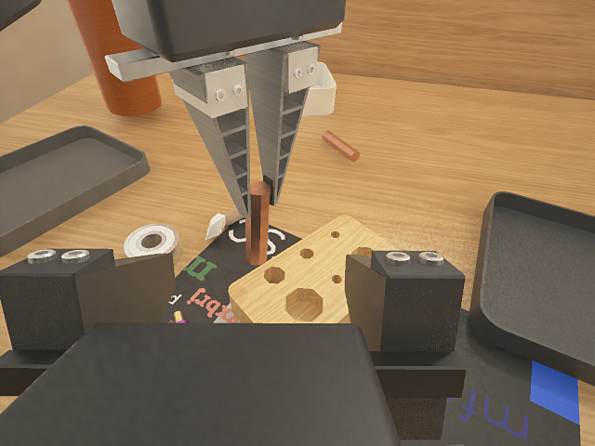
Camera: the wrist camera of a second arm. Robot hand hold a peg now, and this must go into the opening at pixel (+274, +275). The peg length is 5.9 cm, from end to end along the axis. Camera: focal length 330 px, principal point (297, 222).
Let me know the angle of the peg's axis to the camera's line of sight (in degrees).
43°

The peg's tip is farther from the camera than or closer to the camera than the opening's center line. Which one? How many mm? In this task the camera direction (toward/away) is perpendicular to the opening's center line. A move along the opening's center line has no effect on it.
Closer, 0.2 mm

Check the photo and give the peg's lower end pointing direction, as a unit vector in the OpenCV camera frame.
[-0.10, 0.75, 0.65]

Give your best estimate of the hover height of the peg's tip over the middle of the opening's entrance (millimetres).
21.5 mm

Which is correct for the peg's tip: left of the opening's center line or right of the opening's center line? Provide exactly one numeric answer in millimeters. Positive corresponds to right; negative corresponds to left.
-12.0

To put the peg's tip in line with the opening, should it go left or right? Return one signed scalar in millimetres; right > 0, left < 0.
+12.0

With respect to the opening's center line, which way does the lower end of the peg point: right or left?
Left

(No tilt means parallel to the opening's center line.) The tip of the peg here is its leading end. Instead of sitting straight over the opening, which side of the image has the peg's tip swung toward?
Left

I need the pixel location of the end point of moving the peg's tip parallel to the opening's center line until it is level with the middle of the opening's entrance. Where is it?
(258, 276)
